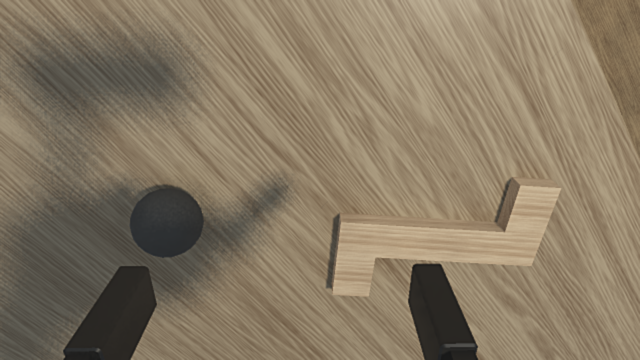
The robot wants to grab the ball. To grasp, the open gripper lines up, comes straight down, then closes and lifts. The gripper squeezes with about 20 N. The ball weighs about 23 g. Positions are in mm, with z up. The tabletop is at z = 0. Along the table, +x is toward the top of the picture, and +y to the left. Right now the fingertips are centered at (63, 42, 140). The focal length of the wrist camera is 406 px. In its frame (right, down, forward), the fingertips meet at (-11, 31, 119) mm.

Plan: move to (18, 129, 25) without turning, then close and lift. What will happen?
It's held firmly, and lifts cleanly.

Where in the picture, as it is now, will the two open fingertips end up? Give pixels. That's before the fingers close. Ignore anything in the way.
(89, 213) and (215, 212)

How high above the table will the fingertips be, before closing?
25 mm

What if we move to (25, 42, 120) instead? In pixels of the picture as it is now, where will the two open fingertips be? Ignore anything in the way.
(190, 326) and (388, 324)

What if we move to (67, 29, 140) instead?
(196, 273) and (456, 270)

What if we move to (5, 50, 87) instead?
(198, 304) and (356, 302)

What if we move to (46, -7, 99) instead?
(321, 246) and (506, 245)

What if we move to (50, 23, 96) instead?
(246, 236) and (431, 234)

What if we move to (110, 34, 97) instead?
(199, 88) and (420, 87)

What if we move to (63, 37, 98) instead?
(206, 211) and (400, 209)
